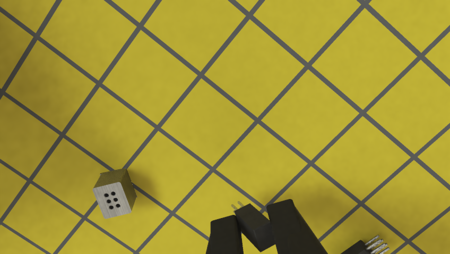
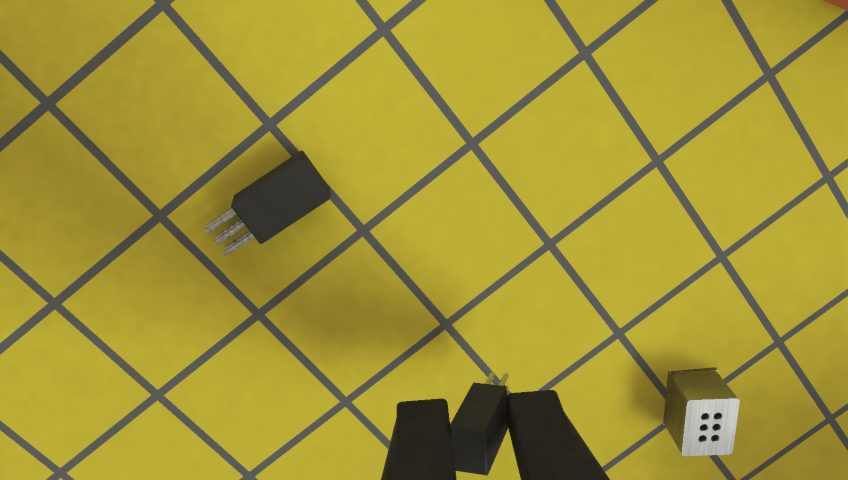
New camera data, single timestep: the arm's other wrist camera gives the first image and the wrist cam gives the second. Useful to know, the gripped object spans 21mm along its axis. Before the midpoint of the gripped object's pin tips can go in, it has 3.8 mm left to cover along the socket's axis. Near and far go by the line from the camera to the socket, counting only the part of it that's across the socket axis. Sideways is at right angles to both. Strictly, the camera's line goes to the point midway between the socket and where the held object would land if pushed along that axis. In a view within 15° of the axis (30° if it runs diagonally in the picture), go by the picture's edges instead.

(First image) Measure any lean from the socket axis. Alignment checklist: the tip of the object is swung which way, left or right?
left

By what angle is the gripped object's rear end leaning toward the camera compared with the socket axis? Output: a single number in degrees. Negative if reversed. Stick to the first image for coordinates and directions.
9

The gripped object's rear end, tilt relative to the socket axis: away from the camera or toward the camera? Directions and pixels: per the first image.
Toward

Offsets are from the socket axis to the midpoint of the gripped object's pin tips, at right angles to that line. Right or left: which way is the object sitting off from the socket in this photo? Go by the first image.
right

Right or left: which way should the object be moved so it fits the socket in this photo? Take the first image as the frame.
left

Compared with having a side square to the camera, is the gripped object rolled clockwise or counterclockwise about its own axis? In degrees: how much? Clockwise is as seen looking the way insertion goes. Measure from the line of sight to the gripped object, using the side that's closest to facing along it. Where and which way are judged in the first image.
Clockwise, 23°

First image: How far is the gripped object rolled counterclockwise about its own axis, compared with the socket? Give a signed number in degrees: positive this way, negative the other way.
3

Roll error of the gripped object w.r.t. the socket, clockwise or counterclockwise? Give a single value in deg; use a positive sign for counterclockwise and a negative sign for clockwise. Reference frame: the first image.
3
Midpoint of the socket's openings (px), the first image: (112, 200)
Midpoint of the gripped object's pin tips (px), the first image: (237, 209)
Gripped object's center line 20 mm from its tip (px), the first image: (263, 235)
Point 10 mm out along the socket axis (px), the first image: (105, 215)
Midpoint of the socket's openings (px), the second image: (710, 427)
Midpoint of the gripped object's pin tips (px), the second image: (499, 387)
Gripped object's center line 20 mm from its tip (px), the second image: (470, 447)
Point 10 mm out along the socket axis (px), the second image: (730, 457)
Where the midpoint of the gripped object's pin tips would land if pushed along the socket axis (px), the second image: (497, 376)
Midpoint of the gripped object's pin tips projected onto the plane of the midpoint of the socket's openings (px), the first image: (236, 204)

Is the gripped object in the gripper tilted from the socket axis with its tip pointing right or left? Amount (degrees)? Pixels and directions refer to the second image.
Right, 19°

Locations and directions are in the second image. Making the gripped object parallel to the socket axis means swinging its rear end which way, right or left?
Right
